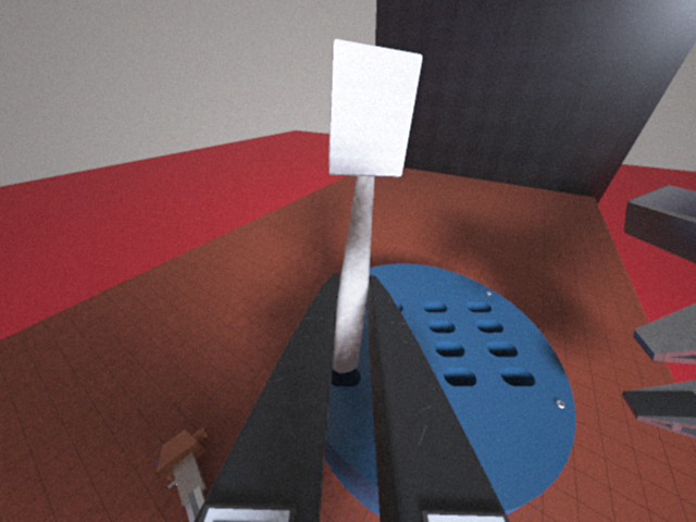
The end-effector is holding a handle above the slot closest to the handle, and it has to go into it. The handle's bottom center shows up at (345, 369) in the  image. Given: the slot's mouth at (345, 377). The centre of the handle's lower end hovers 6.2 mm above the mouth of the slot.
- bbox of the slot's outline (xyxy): [329, 367, 361, 386]
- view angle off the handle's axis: 35.0°
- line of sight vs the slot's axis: 28.4°
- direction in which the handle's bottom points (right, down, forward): [-0.08, 0.87, 0.49]
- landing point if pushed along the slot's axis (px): (345, 374)
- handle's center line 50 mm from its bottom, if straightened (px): (342, 317)
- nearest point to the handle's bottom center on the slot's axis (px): (344, 371)
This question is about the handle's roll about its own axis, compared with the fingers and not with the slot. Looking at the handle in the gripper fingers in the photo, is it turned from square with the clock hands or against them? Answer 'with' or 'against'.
against
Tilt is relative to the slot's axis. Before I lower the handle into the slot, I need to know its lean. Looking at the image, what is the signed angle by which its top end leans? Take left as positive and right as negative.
-5.7°
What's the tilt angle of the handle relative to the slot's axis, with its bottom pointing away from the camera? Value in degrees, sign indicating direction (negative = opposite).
-4.7
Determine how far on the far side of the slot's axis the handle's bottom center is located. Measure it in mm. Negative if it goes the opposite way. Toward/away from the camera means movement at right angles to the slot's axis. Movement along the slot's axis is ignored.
1.9
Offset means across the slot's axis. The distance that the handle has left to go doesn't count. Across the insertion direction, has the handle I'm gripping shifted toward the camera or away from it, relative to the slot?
It has shifted away from the camera.
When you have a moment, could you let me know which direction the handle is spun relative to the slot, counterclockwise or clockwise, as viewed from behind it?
Counterclockwise
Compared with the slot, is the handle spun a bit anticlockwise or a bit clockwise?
anticlockwise
